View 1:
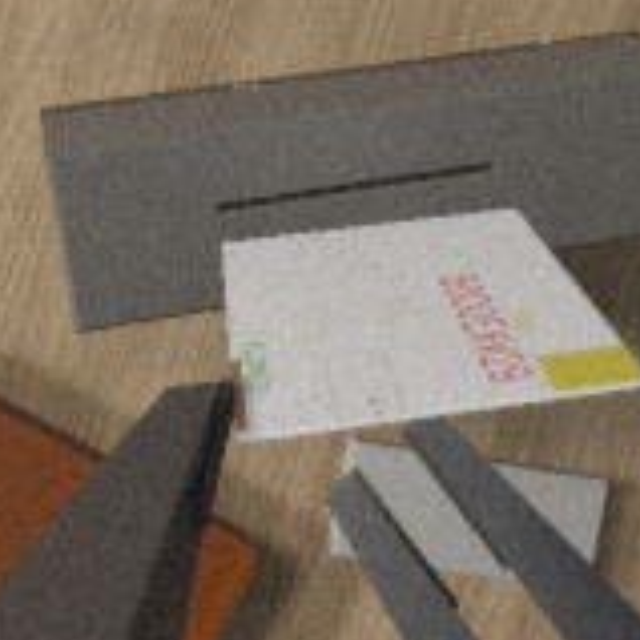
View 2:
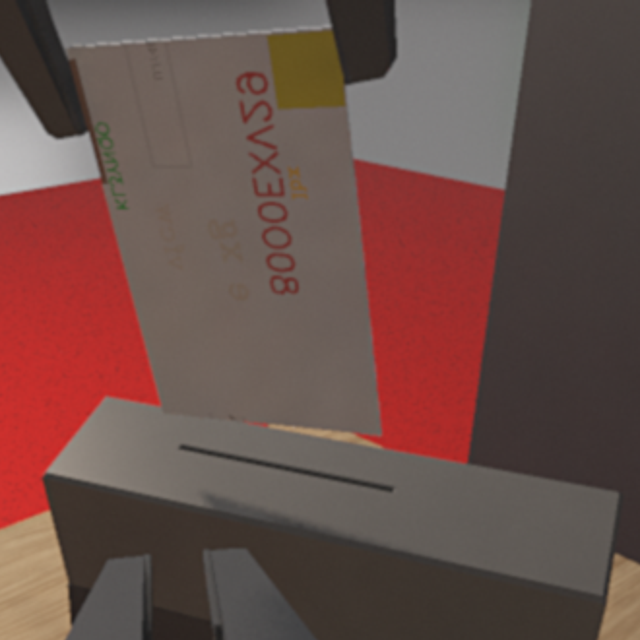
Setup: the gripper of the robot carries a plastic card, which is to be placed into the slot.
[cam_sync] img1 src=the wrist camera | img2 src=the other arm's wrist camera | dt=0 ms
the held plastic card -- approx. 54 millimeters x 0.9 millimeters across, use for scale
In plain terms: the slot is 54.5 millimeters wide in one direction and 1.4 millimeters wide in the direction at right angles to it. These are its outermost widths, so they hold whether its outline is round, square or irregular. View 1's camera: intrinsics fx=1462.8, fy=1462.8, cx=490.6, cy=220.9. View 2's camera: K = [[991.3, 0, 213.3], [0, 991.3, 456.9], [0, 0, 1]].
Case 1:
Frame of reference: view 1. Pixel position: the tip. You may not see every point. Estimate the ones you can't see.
[370, 227]
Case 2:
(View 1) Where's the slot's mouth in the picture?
[360, 187]
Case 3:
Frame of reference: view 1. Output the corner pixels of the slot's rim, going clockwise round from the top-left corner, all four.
[223, 204], [489, 164], [490, 170], [224, 211]
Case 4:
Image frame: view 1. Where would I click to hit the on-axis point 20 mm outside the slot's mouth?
[384, 212]
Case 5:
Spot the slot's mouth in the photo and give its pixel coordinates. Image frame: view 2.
[282, 467]
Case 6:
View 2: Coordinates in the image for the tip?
[267, 423]
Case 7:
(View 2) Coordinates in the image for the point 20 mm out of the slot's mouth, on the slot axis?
[279, 400]
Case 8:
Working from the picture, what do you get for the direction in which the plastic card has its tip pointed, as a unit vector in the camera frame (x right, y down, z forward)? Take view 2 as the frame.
[0.18, 0.78, 0.60]
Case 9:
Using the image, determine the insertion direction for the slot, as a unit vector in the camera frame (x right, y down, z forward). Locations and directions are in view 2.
[0.08, 0.77, 0.63]
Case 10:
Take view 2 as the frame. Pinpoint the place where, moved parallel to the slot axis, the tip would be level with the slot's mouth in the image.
[270, 475]
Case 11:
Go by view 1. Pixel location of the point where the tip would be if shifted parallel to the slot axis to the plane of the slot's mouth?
[352, 207]
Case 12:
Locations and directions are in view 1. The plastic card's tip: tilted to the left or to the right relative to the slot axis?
right
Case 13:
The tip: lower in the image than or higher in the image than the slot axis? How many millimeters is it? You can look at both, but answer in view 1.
3.8 mm lower
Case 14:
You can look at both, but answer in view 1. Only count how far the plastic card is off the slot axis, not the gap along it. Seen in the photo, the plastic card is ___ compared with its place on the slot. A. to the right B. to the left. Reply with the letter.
B
